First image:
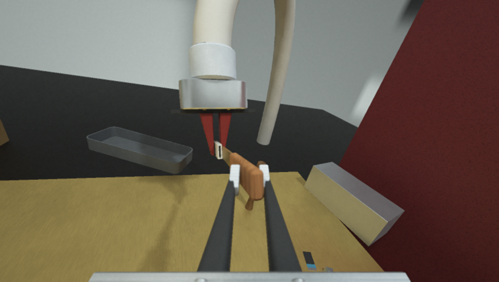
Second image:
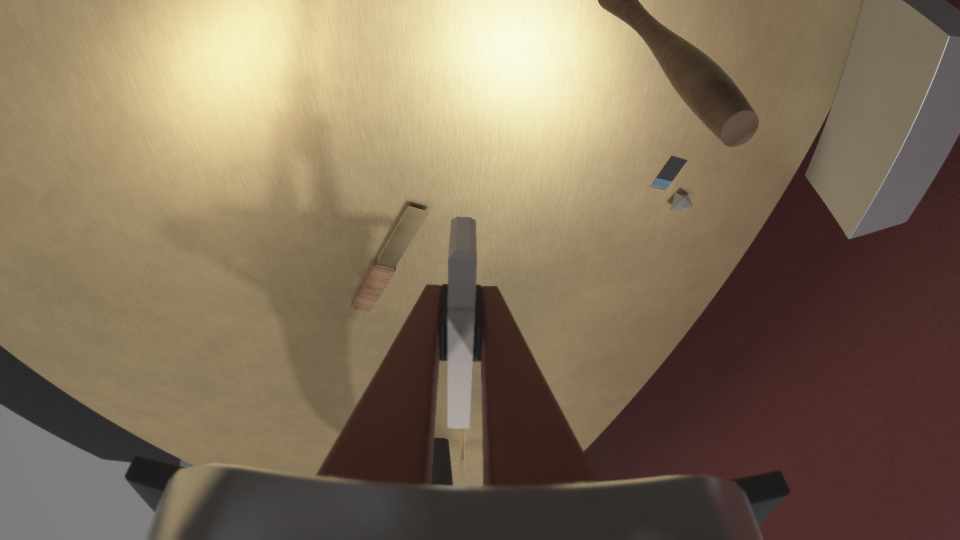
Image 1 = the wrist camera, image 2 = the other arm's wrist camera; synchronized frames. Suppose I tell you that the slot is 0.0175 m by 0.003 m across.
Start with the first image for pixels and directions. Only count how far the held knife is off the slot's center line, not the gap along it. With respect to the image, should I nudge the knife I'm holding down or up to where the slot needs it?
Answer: down
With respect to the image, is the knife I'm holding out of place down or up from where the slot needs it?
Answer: up
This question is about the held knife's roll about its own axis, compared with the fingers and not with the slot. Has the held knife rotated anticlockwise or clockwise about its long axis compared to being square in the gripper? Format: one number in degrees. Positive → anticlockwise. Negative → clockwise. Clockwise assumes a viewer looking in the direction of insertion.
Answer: 2
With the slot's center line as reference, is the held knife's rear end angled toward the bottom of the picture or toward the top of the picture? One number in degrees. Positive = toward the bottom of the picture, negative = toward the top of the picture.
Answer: 0
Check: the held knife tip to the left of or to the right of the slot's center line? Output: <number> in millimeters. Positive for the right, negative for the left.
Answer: 1.4
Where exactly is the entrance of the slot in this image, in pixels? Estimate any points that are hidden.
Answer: [219, 151]
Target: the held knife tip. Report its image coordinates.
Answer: [222, 151]
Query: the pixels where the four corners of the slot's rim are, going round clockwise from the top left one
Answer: [218, 145], [220, 145], [221, 157], [219, 158]
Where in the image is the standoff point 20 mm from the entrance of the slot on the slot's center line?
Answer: [222, 154]
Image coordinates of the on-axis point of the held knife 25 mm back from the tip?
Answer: [225, 155]
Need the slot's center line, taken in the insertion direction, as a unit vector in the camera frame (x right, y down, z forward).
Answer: [-0.30, -0.09, 0.95]
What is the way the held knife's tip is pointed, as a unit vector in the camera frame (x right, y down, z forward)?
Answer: [-0.30, -0.09, 0.95]
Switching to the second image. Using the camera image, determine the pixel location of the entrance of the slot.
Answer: [459, 403]
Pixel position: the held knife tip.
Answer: [462, 440]
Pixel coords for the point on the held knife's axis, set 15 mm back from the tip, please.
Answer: [462, 466]
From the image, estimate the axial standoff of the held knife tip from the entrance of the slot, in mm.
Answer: 15.3
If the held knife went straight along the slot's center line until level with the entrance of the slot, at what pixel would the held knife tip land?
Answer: [464, 408]
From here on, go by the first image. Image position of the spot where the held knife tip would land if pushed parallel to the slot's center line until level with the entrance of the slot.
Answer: [220, 150]
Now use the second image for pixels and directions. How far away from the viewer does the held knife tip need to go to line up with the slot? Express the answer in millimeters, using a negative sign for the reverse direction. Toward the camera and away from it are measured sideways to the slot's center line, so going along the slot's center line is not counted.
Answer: 2.3
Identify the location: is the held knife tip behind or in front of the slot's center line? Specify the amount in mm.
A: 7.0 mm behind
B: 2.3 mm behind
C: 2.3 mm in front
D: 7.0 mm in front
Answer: C
